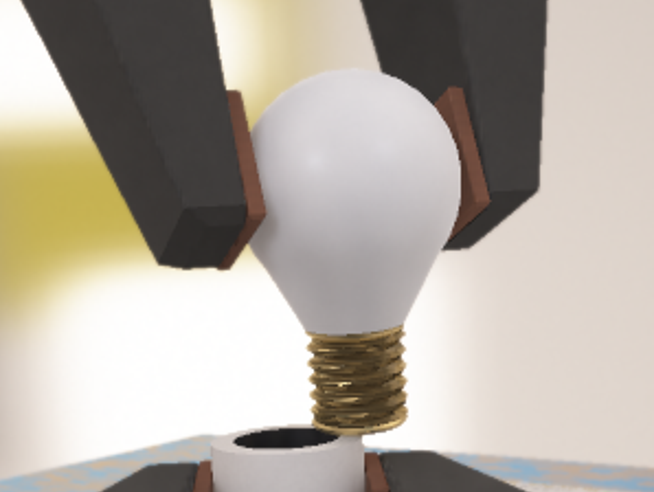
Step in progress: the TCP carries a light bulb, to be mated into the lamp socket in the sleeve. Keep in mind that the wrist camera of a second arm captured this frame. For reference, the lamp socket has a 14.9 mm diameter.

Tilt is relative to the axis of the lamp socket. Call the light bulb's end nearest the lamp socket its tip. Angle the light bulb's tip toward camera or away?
toward
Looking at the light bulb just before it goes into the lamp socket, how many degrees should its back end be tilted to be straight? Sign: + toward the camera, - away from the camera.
-7°
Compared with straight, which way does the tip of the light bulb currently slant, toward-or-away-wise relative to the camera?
Away from the camera
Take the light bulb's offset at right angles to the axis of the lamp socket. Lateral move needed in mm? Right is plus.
-10.3 mm
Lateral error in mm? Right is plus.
10.3 mm
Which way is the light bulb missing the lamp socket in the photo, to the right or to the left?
It's missing it to the right.
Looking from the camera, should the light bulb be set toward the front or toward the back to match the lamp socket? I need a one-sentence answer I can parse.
It should be set toward the front.
